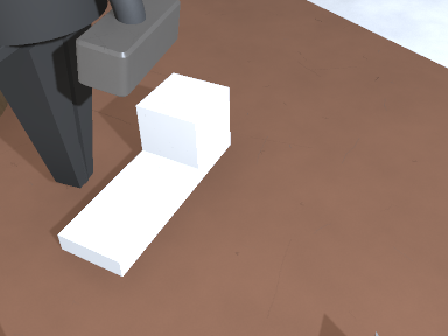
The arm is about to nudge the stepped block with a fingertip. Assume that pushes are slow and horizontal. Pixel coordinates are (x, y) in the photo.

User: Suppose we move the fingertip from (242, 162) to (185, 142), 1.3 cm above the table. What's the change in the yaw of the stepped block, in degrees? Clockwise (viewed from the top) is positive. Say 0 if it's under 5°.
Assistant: -19
